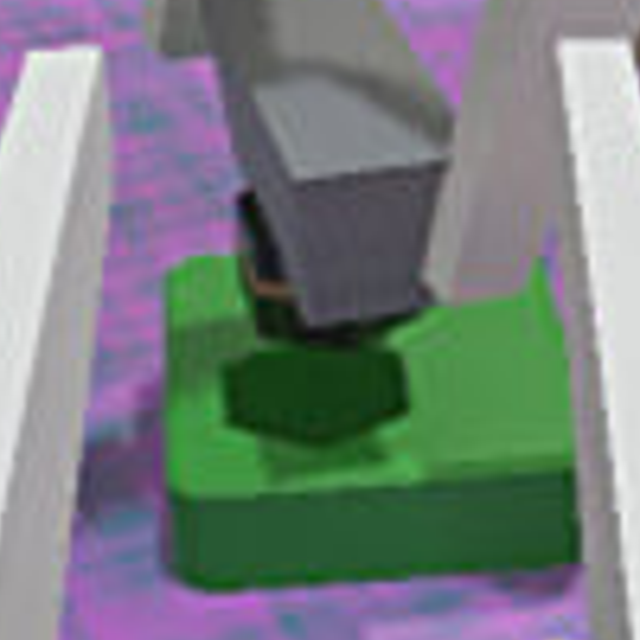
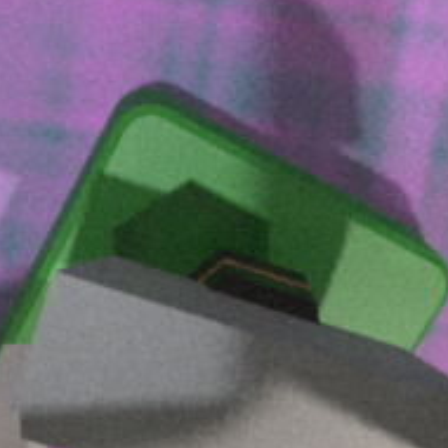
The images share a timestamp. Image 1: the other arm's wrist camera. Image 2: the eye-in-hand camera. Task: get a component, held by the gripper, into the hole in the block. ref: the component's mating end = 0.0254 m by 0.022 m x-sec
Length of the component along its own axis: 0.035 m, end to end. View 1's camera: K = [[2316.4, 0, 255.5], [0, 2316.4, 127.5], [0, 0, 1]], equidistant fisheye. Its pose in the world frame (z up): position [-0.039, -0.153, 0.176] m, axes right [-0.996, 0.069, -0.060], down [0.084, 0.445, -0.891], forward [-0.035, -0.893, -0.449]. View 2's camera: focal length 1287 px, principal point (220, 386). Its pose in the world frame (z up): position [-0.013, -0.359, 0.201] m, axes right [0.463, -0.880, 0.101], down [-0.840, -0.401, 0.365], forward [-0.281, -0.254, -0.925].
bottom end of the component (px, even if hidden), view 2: (236, 326)
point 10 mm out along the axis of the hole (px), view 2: (198, 289)
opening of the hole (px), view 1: (315, 388)
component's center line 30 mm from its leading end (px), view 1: (326, 93)
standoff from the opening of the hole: 7.4 mm
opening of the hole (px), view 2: (192, 270)
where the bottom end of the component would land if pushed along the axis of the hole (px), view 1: (333, 352)
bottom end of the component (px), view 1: (331, 303)
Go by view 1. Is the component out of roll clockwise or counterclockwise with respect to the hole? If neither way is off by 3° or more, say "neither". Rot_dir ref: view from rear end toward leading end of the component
counterclockwise
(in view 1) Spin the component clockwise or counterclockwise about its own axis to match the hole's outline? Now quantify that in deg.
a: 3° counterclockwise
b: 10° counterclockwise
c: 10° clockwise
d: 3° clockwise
c
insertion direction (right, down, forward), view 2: [-0.10, -0.37, 0.93]
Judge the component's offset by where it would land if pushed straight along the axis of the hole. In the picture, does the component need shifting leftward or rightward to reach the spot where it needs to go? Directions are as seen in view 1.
It needs shifting leftward.
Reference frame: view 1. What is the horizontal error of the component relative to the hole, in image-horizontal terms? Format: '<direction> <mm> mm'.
right 2.7 mm
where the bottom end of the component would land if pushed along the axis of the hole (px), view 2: (230, 311)
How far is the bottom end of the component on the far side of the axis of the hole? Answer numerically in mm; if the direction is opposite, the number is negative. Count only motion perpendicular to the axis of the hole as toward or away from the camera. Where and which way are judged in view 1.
8.3
